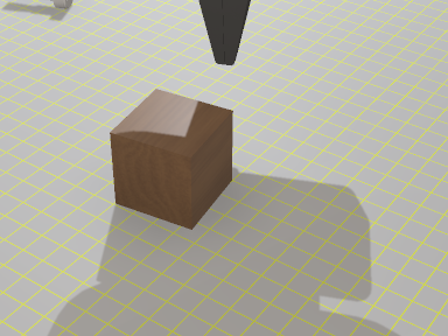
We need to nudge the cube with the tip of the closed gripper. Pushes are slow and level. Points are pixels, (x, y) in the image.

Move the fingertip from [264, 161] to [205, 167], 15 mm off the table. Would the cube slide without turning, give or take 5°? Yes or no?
No
